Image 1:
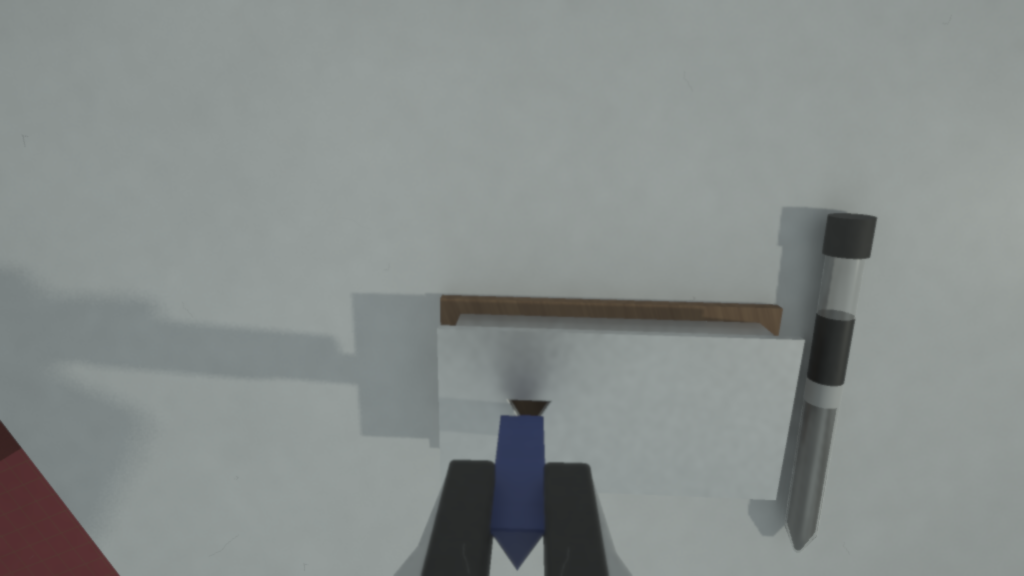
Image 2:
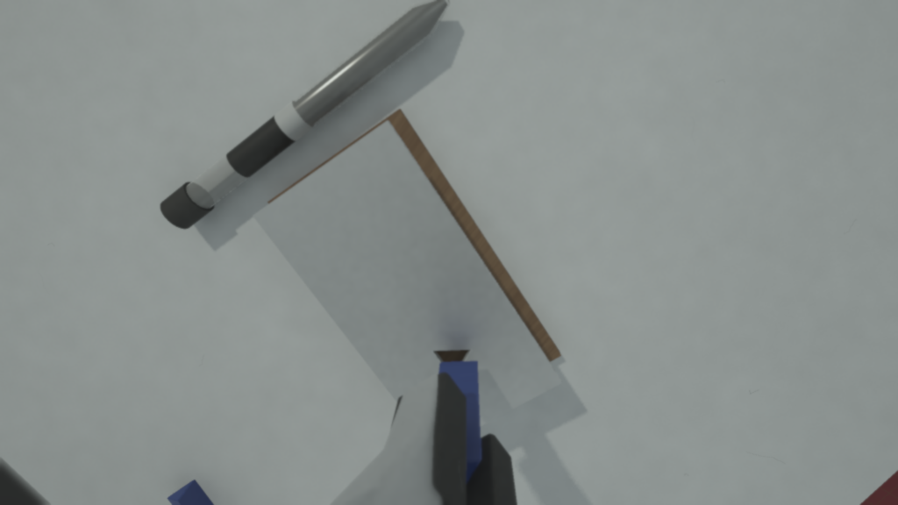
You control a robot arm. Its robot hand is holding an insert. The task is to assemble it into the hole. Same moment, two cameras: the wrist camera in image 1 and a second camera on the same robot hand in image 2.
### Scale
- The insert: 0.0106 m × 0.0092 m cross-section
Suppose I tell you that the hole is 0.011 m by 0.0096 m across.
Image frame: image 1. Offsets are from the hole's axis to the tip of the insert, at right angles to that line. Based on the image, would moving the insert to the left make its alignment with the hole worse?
Yes
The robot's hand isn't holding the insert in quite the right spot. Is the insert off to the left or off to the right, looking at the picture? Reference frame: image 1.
It's off to the left.
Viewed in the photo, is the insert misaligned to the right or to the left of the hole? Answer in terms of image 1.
Left
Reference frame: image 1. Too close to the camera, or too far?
Too far.
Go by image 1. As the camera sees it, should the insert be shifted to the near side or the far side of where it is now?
the near side
